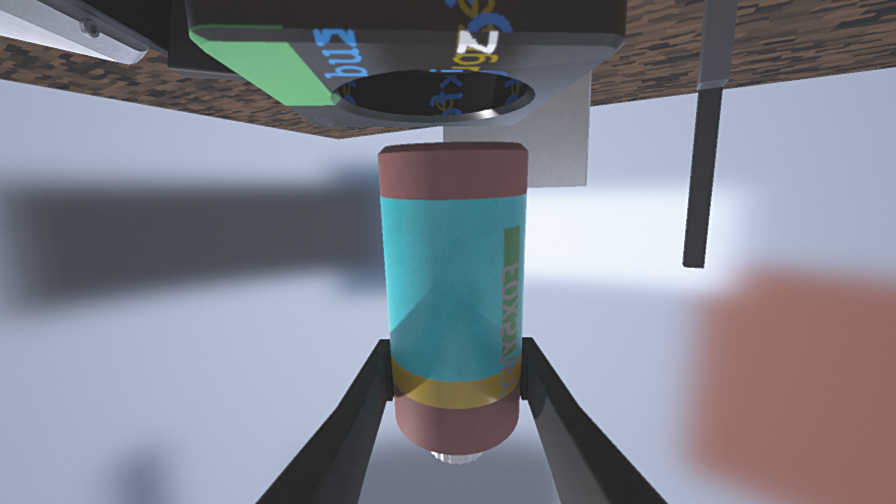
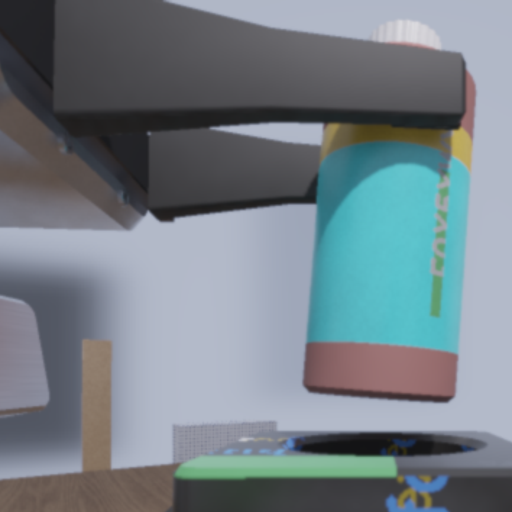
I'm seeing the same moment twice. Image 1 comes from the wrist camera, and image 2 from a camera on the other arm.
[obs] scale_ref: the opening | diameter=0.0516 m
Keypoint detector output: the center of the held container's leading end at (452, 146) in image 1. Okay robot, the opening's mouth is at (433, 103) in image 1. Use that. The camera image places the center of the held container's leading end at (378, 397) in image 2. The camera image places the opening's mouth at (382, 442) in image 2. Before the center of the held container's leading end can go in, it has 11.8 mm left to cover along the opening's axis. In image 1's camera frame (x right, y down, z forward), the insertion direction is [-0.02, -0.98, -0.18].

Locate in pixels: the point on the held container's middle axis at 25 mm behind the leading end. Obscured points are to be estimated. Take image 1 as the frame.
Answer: (453, 231)

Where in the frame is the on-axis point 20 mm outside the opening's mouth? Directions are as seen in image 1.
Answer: (435, 175)

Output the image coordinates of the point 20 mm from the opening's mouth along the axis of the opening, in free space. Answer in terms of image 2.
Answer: (382, 367)

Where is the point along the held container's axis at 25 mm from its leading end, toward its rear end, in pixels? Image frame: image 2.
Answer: (384, 308)

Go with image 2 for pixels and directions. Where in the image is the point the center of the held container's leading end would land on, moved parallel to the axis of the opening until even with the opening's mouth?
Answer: (378, 440)

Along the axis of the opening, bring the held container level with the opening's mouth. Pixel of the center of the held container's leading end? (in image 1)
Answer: (451, 102)

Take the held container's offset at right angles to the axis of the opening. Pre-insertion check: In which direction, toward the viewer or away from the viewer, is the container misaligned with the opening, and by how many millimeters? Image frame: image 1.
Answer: Toward the viewer, 0.7 mm

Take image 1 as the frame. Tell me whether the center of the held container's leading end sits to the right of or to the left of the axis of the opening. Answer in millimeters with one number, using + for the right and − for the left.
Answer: 5.0

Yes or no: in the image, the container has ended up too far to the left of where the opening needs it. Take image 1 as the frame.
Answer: No

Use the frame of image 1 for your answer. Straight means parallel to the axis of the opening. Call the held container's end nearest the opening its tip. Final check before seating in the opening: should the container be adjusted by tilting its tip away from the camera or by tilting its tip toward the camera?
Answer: It should be adjusted by tilting its tip 4° away from the camera.

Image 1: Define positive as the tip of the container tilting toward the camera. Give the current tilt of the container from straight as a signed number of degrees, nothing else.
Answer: 4

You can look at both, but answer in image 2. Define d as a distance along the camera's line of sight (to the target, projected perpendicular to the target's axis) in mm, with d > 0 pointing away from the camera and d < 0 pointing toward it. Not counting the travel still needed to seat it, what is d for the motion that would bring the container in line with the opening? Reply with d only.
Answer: -5.0

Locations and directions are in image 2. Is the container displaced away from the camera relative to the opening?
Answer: Yes

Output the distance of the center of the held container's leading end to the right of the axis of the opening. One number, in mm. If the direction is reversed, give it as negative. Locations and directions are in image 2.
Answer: -1.1
